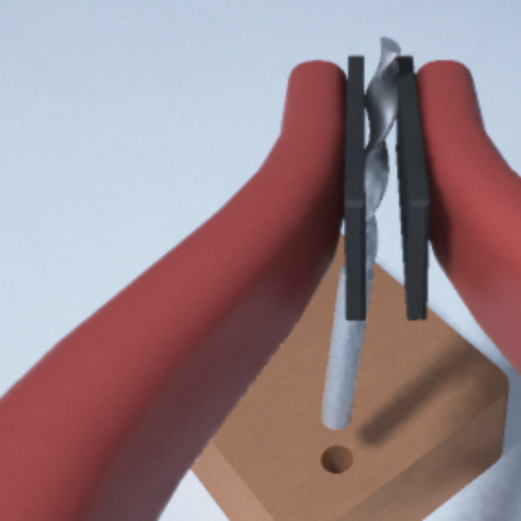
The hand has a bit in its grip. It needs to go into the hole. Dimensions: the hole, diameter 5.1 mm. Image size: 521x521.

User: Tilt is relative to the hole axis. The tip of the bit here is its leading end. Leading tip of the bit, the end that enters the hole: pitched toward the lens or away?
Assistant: Toward the lens
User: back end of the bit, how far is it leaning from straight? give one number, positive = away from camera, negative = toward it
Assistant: +4°
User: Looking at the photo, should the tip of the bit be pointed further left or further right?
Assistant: It should be pointed further right.
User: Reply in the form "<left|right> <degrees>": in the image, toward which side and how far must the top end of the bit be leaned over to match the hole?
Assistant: left 7
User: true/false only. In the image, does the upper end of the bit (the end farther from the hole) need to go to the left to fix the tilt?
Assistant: true
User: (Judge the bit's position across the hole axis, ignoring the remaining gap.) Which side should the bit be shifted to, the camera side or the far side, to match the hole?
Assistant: The far side, 2 mm.
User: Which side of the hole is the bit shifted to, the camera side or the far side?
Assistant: The camera side, 2 mm.
